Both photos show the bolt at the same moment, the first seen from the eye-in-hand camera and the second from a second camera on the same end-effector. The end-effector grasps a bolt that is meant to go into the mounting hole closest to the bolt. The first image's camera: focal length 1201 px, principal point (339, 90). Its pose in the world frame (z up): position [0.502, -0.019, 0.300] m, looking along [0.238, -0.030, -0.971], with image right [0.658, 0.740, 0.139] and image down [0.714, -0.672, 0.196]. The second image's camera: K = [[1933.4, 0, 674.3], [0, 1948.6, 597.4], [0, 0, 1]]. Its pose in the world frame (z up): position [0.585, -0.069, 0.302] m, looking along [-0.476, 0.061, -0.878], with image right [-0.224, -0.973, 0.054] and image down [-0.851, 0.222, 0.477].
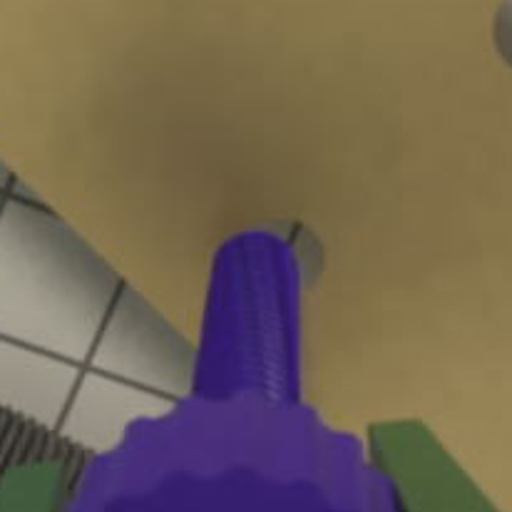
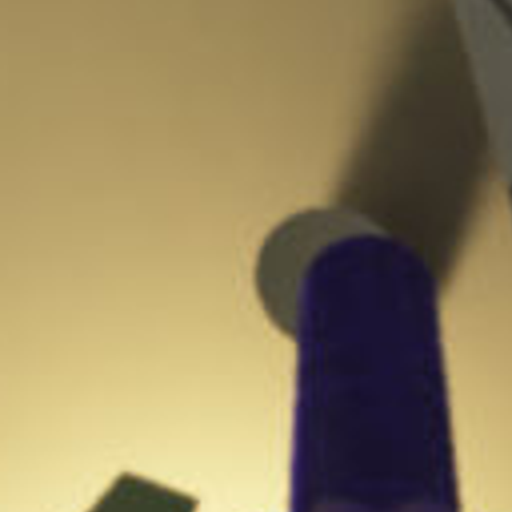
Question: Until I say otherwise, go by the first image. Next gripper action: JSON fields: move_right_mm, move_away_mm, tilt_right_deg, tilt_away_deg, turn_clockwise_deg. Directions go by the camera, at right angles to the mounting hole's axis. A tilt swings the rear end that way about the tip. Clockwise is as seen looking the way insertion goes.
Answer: {"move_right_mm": 2.8, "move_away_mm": 0.2, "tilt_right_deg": 6, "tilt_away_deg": 0, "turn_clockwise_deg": 0}
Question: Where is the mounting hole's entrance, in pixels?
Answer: (279, 263)
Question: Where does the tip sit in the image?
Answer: (255, 269)
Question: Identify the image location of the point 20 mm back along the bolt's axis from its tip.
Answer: (249, 342)
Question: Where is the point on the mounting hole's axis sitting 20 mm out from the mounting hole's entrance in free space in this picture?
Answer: (297, 331)
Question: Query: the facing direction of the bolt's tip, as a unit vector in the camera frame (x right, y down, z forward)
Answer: [-0.04, -0.21, 0.98]
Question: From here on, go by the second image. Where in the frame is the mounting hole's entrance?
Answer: (331, 281)
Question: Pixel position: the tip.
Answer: (368, 297)
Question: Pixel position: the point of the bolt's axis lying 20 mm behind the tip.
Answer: (372, 416)
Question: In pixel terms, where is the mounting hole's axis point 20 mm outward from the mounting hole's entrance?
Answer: (298, 389)
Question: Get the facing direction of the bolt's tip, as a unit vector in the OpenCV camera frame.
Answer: [-0.15, -0.50, 0.85]
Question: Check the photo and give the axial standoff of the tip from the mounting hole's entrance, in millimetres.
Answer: 1 mm
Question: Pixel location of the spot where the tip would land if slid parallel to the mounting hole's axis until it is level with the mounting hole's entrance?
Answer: (369, 294)
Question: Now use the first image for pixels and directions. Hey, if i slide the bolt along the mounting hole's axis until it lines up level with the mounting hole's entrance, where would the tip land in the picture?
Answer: (254, 267)
